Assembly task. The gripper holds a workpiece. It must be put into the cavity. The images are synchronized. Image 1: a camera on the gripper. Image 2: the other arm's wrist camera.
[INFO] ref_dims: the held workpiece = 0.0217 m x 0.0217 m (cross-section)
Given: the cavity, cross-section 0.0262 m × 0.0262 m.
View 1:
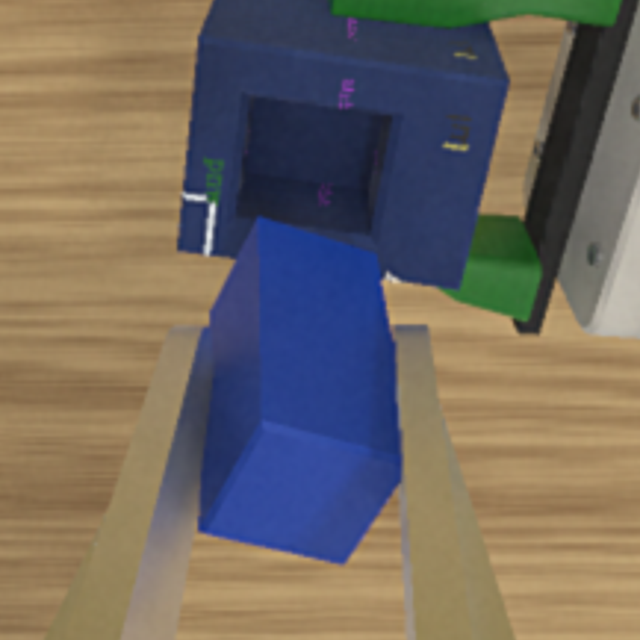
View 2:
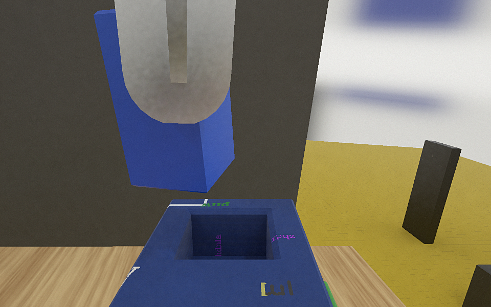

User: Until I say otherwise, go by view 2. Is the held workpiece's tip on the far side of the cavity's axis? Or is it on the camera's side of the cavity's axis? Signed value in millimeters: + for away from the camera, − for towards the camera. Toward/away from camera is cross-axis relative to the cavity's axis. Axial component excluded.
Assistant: 2.6
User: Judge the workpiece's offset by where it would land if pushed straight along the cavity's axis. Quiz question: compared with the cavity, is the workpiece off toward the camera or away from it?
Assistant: Away from it
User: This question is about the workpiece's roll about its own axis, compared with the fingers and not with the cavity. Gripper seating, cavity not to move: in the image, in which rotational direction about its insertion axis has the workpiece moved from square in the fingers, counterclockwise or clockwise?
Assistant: Clockwise
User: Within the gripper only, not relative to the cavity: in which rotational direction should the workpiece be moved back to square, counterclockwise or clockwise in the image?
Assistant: Counterclockwise
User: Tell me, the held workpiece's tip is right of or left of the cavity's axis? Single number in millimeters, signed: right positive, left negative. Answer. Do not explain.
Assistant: -10.7
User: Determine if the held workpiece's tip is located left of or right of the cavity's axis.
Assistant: left
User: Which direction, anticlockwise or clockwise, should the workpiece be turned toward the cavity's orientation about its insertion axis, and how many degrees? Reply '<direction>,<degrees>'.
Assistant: anticlockwise,16
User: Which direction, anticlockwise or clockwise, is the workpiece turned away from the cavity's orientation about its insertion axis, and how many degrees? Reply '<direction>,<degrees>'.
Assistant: clockwise,16
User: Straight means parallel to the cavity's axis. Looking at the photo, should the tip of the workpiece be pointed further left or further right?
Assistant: It should be pointed further left.
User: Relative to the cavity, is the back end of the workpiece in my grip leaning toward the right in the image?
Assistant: No
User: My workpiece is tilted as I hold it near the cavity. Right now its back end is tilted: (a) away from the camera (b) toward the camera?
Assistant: b
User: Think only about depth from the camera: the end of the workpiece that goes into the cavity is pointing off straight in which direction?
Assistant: Away from the camera
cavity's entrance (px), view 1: (311, 172)
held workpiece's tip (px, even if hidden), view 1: (292, 279)
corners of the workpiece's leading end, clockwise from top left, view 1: (260, 218), (370, 252), (321, 337), (215, 306)
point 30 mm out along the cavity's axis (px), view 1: (302, 273)
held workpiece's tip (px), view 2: (187, 172)
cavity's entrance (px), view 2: (226, 229)
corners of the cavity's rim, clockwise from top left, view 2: (190, 210), (266, 210), (274, 255), (172, 255)
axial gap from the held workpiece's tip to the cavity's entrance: 17.7 mm
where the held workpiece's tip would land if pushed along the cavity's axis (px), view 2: (190, 228)
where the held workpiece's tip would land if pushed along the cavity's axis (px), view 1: (298, 221)
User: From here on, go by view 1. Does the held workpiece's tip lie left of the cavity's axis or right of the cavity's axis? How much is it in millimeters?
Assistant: 1.6 mm left
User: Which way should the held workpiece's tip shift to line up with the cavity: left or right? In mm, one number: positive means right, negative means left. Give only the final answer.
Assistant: 1.6
